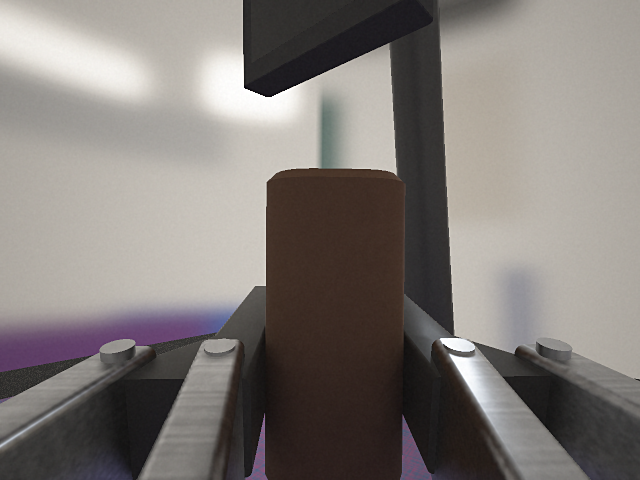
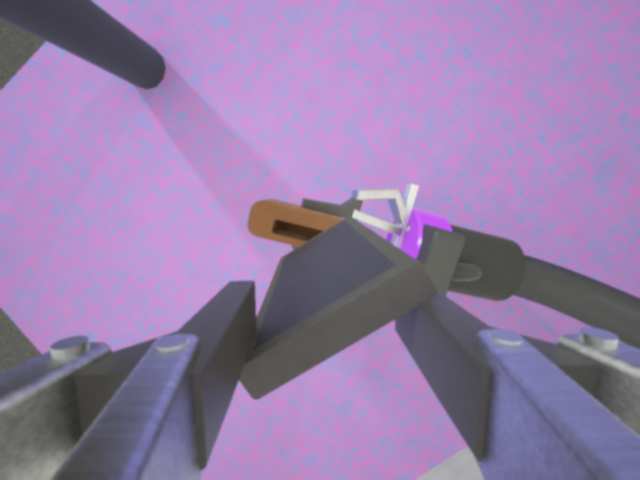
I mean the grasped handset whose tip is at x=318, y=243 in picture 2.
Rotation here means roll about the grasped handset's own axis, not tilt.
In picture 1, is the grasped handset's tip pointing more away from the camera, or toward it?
toward
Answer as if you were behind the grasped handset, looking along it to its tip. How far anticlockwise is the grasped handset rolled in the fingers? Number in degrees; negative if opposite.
+31
